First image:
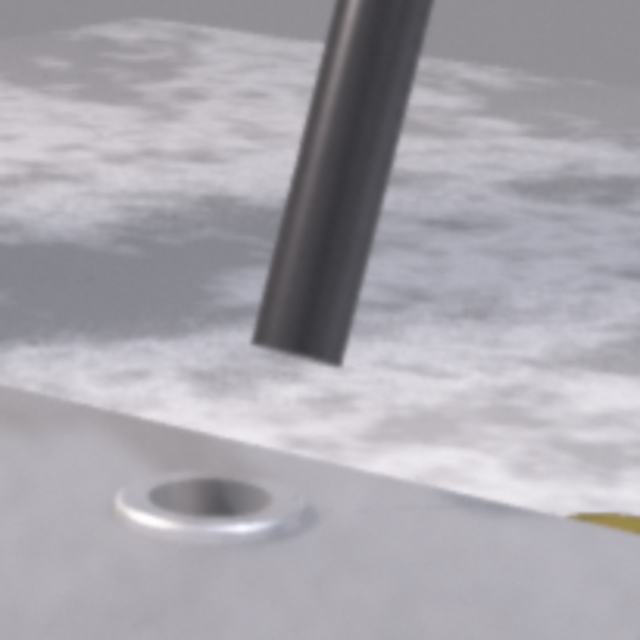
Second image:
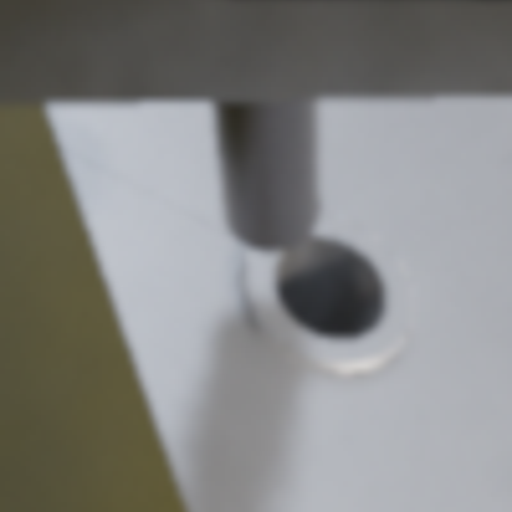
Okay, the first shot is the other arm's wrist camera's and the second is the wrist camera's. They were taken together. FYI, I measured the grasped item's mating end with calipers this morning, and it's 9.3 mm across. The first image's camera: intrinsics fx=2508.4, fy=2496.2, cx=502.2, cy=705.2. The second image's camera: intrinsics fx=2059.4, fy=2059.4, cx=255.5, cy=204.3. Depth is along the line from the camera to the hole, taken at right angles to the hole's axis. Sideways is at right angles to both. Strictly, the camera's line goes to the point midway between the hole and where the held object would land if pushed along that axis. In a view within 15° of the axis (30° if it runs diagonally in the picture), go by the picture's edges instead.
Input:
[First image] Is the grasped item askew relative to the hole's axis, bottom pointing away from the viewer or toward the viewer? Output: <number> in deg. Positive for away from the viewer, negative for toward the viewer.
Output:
-17

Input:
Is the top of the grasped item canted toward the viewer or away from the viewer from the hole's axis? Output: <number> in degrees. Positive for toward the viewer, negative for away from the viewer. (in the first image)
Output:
-17

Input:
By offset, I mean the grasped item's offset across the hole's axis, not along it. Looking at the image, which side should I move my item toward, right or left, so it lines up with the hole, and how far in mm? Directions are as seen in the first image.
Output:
Left, 7.9 mm

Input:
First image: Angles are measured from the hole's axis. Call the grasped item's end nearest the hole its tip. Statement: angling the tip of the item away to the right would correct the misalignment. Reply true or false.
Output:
true

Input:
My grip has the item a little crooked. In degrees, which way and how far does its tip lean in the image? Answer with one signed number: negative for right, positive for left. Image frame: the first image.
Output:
12°

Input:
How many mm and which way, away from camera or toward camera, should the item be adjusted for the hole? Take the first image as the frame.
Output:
6.8 mm toward the camera.
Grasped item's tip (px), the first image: (296, 356)
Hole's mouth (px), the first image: (210, 497)
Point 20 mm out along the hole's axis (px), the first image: (214, 296)
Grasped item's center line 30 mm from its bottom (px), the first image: (371, 57)
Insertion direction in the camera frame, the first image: [-0.06, 0.92, 0.38]
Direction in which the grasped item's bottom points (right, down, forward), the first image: [-0.25, 0.97, 0.07]
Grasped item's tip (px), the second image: (271, 208)
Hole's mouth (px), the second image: (330, 288)
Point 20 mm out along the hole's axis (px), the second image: (404, 177)
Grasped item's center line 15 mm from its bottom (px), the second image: (266, 126)
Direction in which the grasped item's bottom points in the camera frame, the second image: [0.04, 0.47, 0.88]
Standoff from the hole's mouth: 12.7 mm
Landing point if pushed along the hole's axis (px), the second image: (230, 278)
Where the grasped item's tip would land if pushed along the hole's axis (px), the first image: (292, 479)

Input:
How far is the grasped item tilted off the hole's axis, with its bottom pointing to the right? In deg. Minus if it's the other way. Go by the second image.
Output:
15

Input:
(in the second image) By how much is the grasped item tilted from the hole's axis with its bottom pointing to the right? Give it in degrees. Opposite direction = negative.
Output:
15
